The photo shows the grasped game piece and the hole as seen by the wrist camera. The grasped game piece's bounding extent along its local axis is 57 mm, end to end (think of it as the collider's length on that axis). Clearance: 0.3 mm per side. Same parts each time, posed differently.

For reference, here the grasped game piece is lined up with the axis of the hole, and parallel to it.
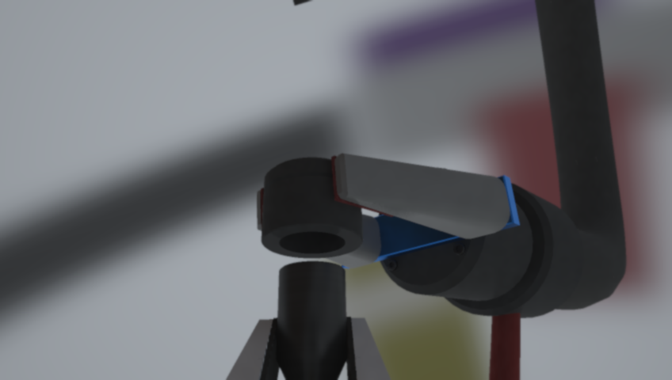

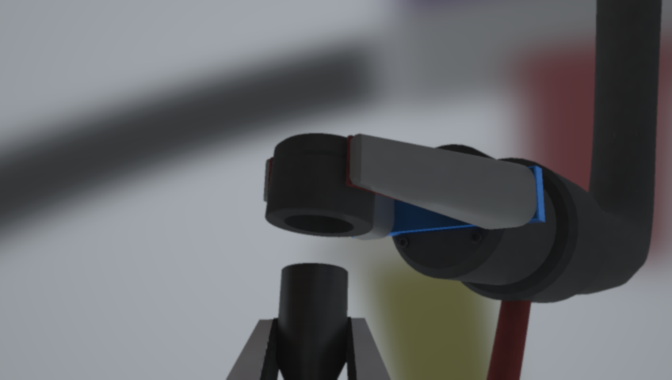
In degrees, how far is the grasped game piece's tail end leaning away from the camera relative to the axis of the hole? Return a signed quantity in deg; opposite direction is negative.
-4.3
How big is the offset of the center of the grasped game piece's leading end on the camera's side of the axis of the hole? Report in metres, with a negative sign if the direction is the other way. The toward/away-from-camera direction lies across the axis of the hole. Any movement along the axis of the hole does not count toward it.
-0.010
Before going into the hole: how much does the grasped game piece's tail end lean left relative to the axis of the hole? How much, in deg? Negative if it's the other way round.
-3.3
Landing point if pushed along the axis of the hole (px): [319, 231]

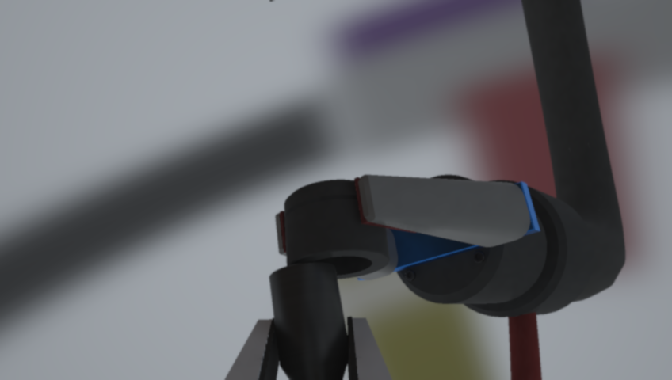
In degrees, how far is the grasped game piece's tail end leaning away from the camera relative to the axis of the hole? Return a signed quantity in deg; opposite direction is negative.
1.0
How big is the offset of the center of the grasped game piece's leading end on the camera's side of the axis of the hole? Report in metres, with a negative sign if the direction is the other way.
0.001
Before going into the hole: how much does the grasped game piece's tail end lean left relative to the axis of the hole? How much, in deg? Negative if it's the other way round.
-5.0
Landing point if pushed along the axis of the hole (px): [302, 268]

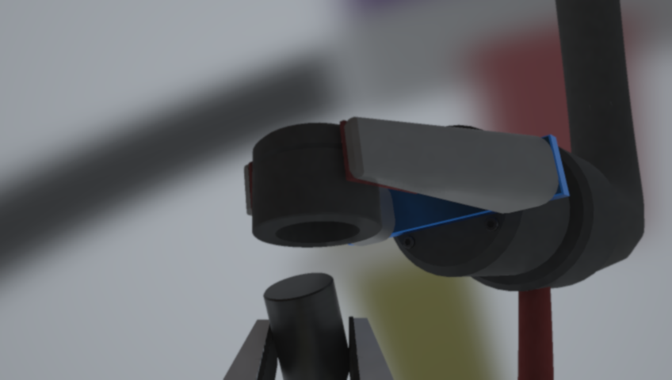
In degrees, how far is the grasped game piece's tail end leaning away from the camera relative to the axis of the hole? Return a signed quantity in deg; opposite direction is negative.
27.2
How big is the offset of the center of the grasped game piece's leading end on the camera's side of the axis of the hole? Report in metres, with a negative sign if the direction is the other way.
-0.024
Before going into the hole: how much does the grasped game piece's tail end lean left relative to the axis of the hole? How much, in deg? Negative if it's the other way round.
-10.3
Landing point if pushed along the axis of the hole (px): [297, 253]

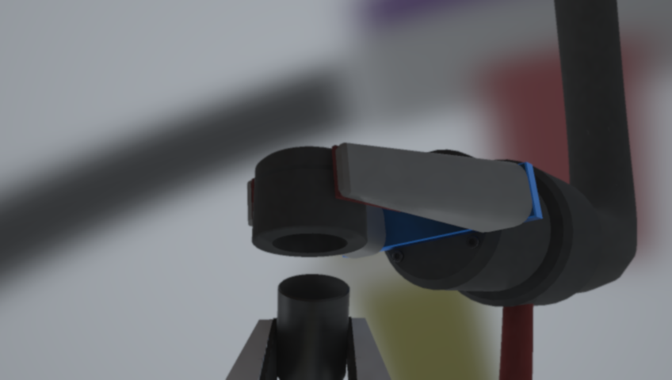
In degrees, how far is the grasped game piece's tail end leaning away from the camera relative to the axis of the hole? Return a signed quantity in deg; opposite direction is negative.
31.8
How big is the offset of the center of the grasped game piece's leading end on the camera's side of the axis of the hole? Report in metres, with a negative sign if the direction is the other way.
-0.007
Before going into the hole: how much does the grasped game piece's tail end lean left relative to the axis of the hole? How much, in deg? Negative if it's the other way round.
1.6
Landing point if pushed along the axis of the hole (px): [313, 249]

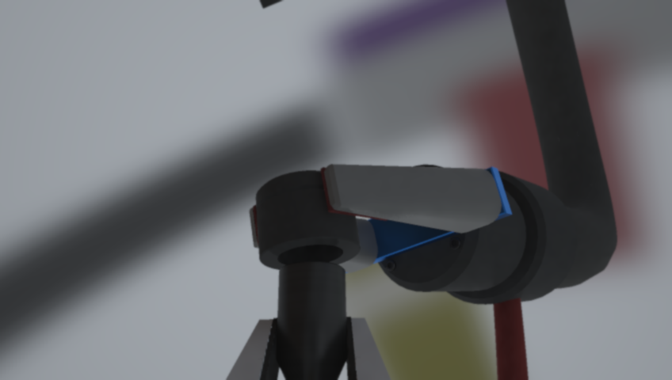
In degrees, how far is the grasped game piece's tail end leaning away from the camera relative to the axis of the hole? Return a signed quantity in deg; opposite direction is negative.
-0.1
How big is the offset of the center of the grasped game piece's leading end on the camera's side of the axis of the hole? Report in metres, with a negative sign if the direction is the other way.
0.002
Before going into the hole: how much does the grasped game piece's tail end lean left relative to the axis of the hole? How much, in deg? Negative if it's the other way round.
6.0
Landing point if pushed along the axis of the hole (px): [310, 253]

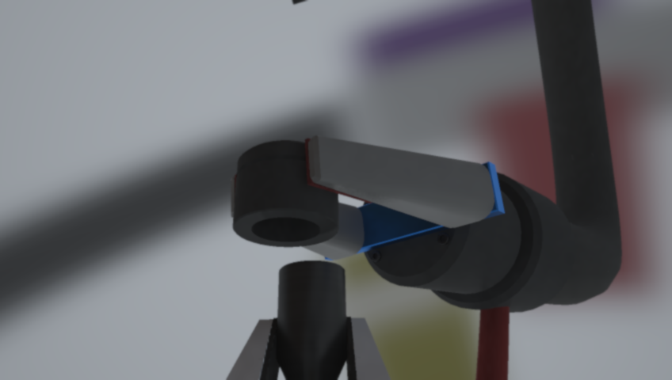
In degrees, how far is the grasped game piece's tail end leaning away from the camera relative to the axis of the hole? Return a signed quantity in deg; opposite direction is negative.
-1.1
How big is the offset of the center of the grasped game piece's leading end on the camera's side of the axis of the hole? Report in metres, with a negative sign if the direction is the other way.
-0.008
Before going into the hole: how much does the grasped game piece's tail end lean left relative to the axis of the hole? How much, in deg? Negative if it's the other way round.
-0.1
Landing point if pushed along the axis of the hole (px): [312, 239]

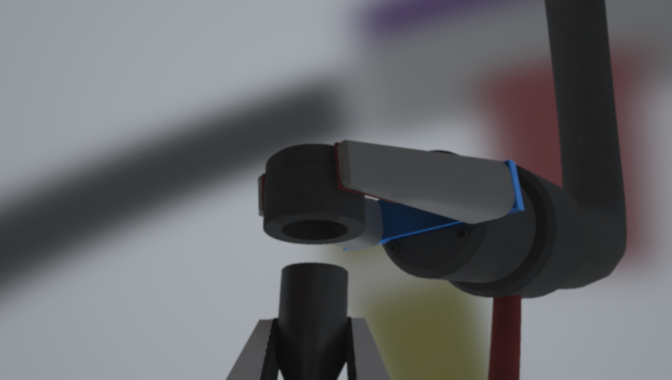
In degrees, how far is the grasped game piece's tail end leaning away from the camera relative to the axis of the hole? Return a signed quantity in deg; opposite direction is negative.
-0.5
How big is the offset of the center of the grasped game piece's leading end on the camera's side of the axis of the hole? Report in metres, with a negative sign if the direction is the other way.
-0.002
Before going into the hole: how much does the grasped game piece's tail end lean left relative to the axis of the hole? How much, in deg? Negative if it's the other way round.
2.5
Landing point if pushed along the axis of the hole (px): [314, 232]
